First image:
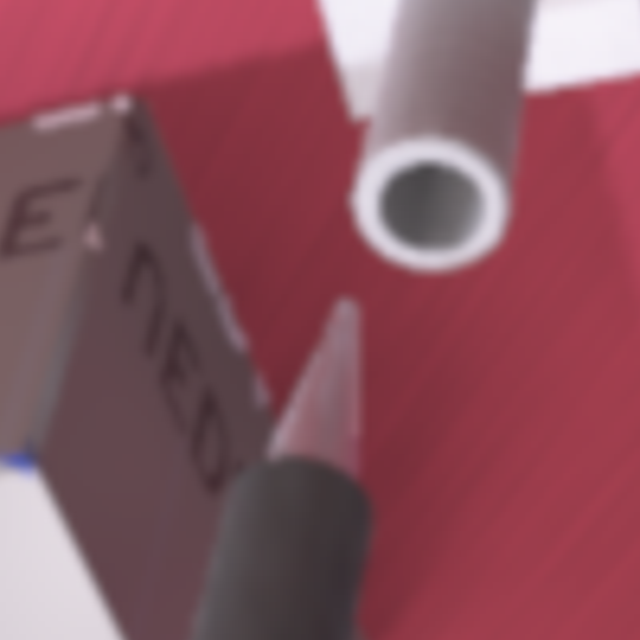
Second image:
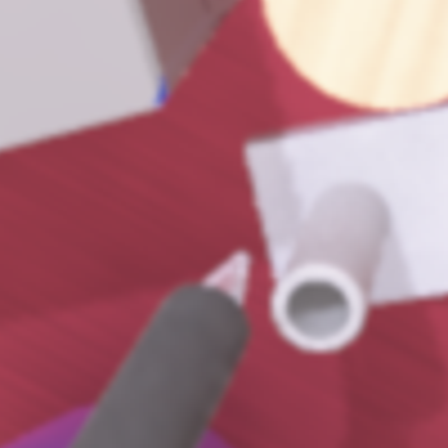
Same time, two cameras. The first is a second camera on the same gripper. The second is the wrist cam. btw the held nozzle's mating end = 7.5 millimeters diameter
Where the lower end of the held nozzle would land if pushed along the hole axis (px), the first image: (349, 307)
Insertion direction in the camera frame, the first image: [0.18, -0.78, 0.60]
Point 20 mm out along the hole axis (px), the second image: (293, 377)
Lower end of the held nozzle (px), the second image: (241, 259)
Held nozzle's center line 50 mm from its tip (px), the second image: (145, 429)
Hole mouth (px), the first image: (431, 207)
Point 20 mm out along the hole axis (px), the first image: (400, 382)
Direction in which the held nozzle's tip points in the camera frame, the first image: [0.20, -0.78, 0.59]
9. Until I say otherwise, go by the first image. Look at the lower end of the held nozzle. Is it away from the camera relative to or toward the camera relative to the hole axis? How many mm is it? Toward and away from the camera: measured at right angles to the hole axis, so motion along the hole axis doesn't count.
Away, 10.2 mm
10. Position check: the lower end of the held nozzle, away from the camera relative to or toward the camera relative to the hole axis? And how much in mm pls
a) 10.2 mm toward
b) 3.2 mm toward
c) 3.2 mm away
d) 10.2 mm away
d
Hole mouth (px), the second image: (317, 309)
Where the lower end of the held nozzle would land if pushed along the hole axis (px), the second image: (241, 259)
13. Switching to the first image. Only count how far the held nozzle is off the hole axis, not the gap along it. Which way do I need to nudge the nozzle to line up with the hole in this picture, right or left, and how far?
Right, 4.7 mm
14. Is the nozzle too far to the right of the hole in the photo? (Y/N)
N
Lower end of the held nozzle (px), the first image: (348, 309)
